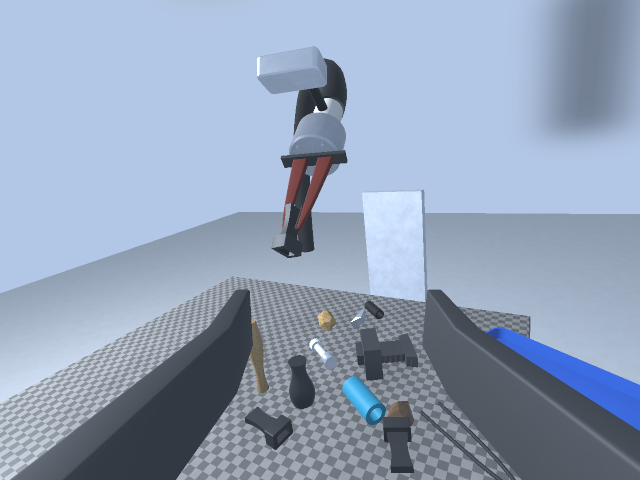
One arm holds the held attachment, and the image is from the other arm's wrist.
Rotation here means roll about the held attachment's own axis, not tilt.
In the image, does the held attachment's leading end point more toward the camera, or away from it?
toward

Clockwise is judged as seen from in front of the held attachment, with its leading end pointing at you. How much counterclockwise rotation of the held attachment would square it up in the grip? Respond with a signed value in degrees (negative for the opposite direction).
-19

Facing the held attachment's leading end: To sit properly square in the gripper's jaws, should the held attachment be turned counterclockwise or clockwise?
clockwise
